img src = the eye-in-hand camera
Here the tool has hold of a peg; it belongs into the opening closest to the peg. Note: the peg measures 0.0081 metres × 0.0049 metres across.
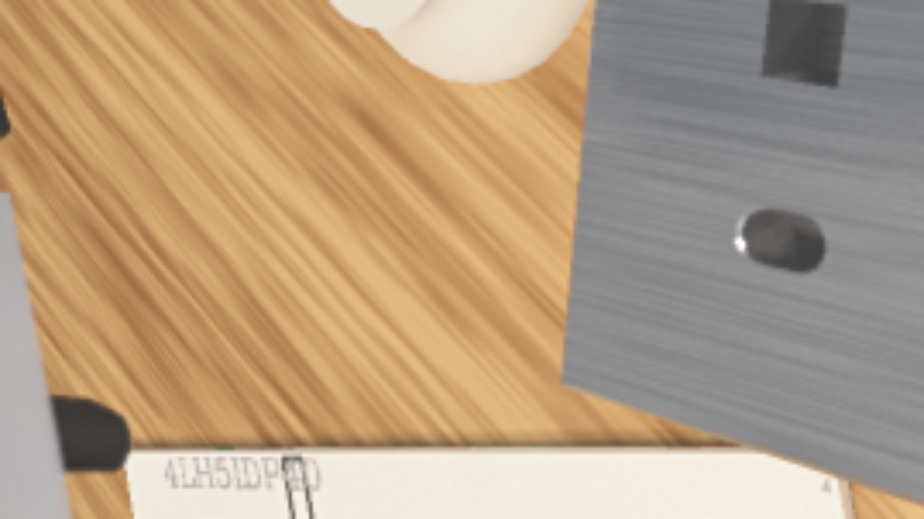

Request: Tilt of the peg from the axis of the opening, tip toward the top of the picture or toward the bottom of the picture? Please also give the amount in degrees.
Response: Down, 12°

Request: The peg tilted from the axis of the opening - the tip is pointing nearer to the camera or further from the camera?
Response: Further

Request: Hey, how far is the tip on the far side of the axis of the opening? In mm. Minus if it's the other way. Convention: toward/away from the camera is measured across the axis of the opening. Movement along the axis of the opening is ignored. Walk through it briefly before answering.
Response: Tip at [97, 434], opening at [780, 240]
Gap along the axis ≈ 89.6 mm
Pushed straight in, it lands at [779, 274]
Its miss has a component of 10.0 px further from the camera
Scale that way ≈ 8.83 px/mm
Offset = 10.0 / 8.83 = 1.1 mm
Final answer: 1.1

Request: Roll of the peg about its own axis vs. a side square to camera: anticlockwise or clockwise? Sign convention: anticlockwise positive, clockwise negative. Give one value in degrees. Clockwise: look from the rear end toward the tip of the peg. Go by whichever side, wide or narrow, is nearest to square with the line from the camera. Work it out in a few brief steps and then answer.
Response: Across its tip, its midline runs from [90, 464] to [104, 405]
Square to the camera, that would run from [96, 465] to [98, 403]
So it's rolled about 17° clockwise
Final answer: -17
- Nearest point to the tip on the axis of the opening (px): [95, 390]
